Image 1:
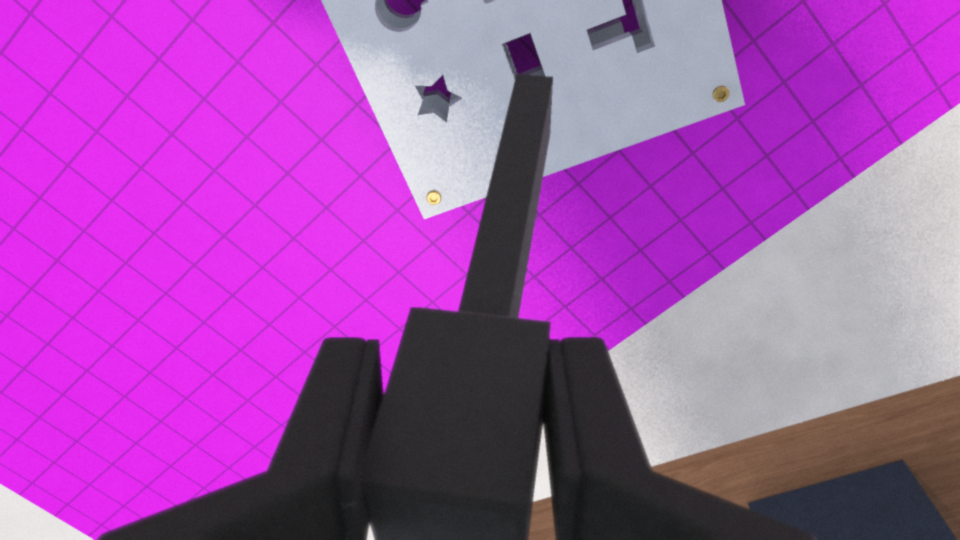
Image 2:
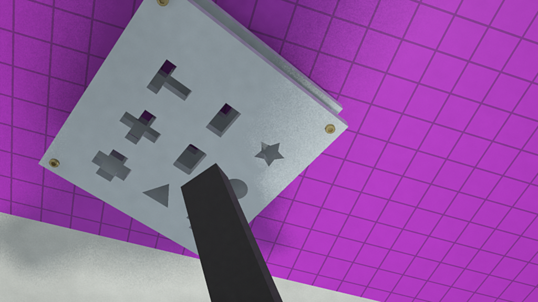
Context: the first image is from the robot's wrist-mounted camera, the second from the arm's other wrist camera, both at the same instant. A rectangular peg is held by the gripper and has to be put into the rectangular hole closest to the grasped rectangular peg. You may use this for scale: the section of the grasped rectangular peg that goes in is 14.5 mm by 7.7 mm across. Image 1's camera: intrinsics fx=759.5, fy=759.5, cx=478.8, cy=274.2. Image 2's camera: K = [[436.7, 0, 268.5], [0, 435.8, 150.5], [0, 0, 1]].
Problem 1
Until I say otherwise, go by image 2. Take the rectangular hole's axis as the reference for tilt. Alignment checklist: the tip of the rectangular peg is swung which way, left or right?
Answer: left

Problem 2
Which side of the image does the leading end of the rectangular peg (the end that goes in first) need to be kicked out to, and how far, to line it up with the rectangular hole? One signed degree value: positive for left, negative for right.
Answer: -18°

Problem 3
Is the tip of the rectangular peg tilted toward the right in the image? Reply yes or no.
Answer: no

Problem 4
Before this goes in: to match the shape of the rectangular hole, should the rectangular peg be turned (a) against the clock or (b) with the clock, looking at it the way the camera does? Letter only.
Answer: a

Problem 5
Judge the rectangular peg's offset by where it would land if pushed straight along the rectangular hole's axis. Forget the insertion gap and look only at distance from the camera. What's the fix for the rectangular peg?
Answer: Move it toward the camera.

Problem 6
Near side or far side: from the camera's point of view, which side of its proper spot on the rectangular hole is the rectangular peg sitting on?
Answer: Far side

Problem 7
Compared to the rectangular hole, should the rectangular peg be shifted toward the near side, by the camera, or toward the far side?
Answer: Toward the near side, 2 mm.

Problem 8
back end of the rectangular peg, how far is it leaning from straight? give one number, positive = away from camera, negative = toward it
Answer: -5°

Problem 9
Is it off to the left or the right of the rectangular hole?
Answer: left

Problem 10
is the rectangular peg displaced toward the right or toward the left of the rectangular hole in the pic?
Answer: toward the left
